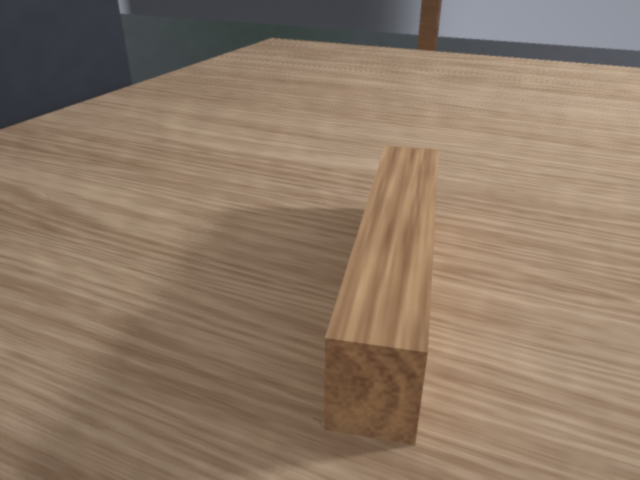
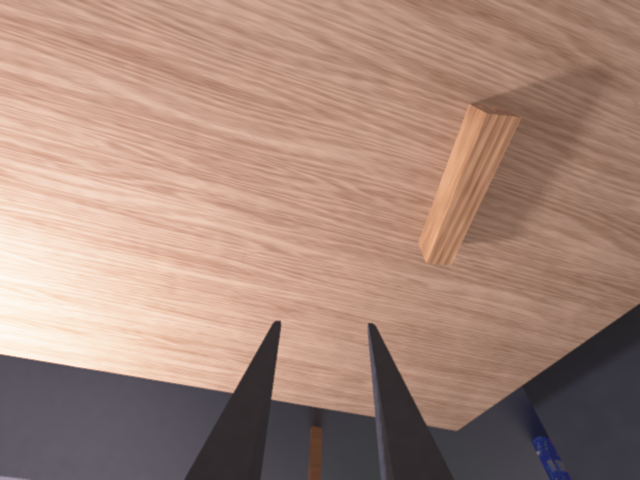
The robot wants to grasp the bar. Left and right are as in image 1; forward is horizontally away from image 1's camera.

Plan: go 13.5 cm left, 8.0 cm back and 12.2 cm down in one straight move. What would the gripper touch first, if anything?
Nothing
